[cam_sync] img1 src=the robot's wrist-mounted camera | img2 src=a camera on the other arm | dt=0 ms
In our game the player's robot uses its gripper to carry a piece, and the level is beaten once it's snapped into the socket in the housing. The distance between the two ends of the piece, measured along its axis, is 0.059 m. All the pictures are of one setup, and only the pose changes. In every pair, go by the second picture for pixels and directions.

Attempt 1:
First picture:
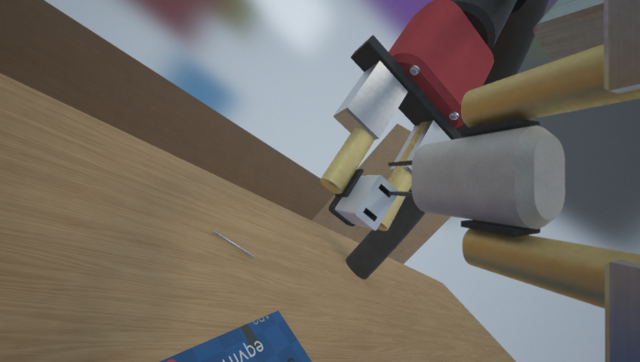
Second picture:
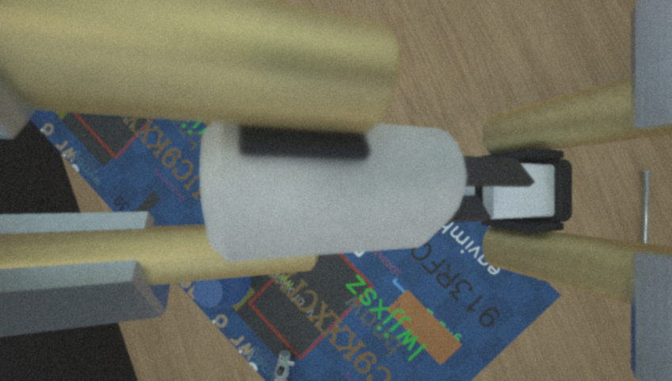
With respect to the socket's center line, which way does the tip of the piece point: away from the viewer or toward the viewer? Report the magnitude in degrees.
0.0 degrees
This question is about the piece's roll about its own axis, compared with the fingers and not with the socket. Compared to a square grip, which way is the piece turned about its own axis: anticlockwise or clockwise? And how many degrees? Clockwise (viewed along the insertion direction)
0.0 degrees
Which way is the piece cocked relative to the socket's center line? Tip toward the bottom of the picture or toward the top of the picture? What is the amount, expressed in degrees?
0.0 degrees
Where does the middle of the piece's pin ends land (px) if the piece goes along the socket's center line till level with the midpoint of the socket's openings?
x=503, y=191

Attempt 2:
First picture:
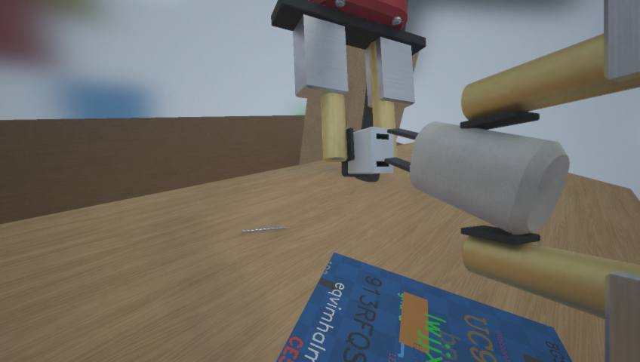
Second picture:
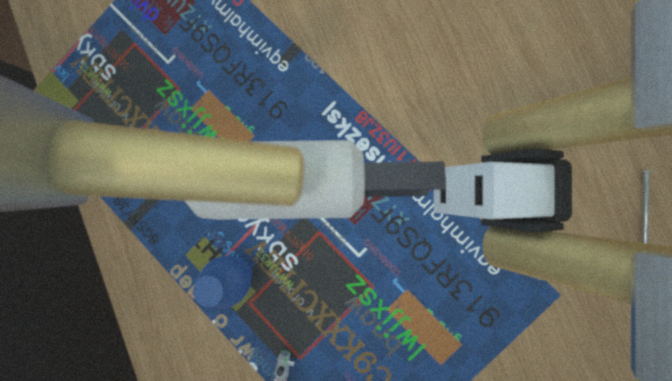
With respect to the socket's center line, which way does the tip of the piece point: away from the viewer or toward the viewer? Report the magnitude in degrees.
18.8 degrees toward
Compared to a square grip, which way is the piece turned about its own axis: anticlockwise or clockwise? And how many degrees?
8.2 degrees anticlockwise
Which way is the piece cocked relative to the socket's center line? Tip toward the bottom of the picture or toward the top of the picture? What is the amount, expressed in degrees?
1.1 degrees up
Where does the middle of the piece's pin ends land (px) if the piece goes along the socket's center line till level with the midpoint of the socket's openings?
x=463, y=180

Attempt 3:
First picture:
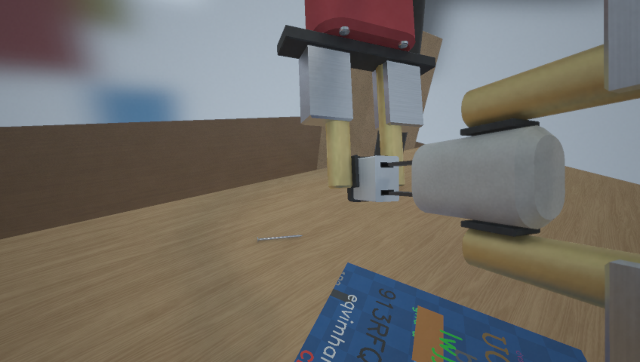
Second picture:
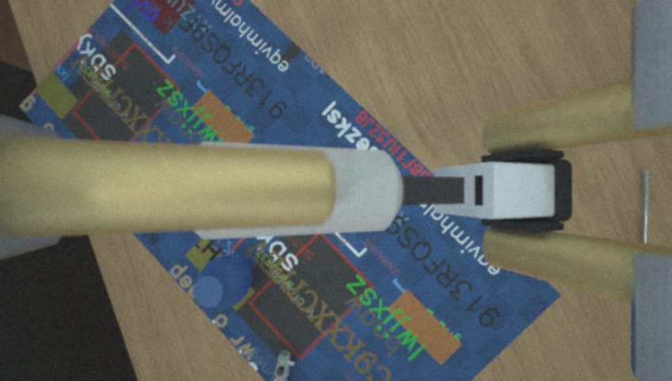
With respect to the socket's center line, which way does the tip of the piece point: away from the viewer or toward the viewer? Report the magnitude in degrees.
0.0 degrees
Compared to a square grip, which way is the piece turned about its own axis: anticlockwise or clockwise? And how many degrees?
0.0 degrees
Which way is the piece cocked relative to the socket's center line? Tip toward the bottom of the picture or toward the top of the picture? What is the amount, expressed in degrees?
0.0 degrees
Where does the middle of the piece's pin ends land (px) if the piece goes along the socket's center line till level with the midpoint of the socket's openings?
x=459, y=190

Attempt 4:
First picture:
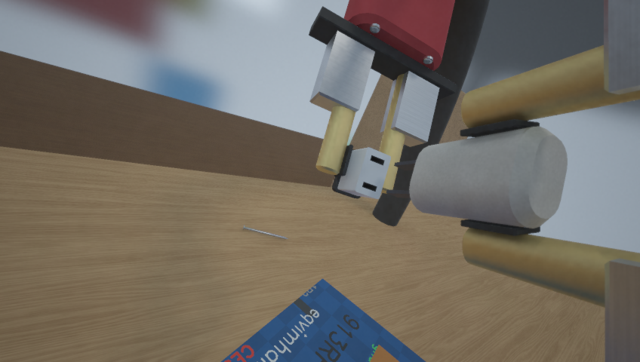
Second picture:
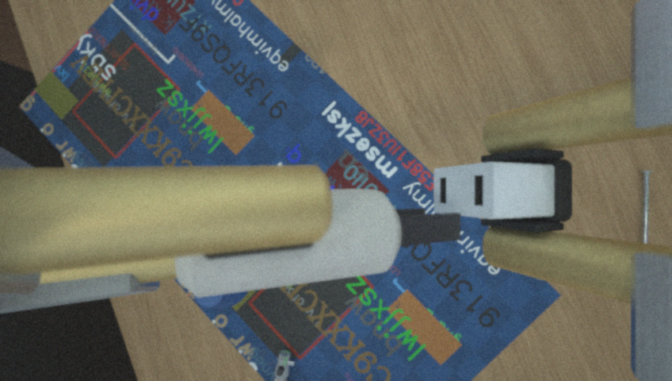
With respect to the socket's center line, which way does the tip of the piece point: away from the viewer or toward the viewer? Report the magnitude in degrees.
2.2 degrees away
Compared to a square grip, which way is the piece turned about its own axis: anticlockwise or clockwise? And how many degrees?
20.0 degrees clockwise
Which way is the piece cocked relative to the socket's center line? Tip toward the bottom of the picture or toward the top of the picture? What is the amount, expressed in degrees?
1.0 degrees up
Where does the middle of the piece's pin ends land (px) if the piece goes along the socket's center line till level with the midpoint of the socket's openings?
x=458, y=221

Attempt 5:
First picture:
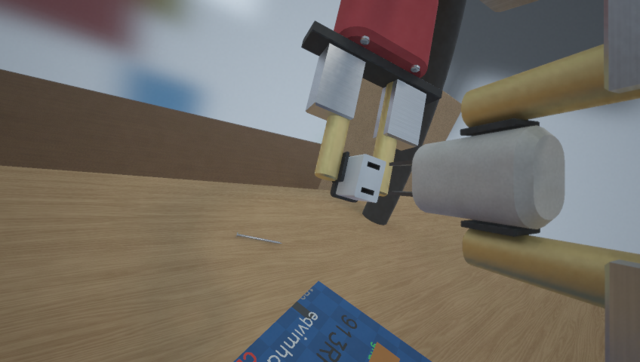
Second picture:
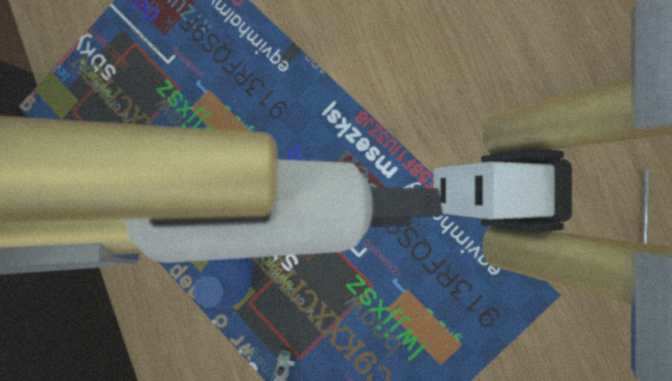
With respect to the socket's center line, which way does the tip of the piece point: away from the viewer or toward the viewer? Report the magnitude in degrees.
0.2 degrees toward
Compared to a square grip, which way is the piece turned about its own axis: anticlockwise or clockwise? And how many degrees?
0.0 degrees
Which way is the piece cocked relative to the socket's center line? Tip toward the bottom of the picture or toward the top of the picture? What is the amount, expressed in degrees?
0.5 degrees down
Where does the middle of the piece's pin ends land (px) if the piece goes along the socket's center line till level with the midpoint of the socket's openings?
x=462, y=207

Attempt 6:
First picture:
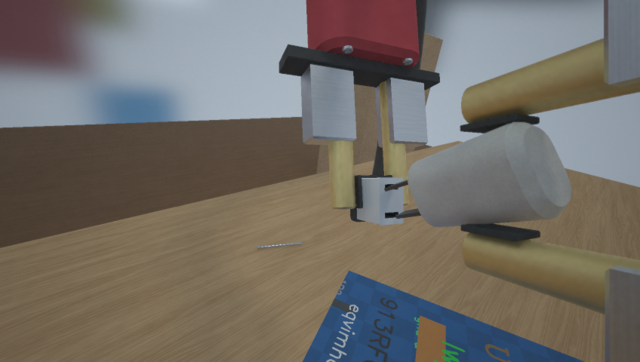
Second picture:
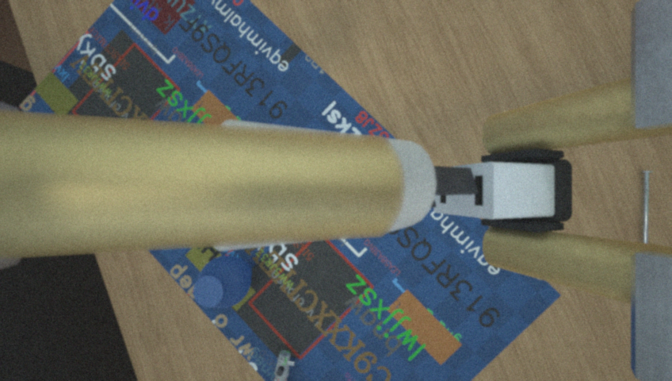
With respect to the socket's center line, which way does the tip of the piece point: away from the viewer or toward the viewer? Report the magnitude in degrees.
12.6 degrees away
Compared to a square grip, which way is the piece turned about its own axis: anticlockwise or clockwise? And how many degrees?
17.8 degrees anticlockwise
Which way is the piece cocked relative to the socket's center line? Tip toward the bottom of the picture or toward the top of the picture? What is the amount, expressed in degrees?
0.3 degrees up
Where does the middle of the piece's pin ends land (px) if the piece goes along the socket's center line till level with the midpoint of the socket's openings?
x=459, y=189
